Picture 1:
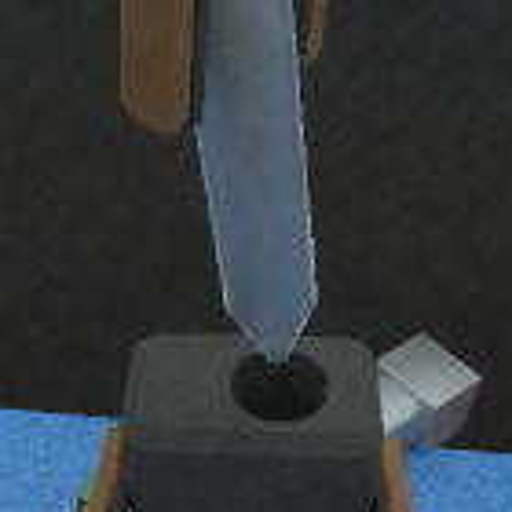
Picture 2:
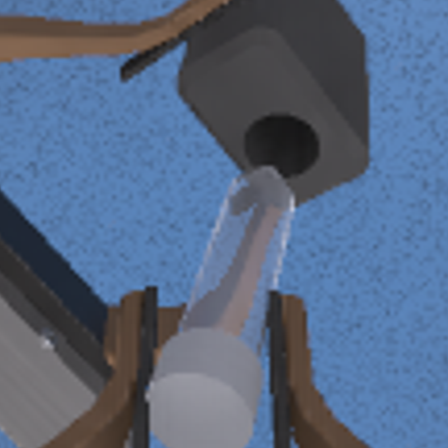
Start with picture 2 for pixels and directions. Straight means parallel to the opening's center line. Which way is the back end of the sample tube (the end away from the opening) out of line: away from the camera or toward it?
Toward it
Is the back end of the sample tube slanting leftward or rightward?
It slants leftward.
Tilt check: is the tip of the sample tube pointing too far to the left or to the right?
right
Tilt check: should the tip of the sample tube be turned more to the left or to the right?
left
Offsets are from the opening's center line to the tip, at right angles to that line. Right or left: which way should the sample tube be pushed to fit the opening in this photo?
It should be pushed to the right.
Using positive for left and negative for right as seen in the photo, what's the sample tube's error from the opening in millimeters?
+1.8 mm
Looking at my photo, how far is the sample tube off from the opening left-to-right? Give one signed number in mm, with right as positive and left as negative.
-1.8 mm
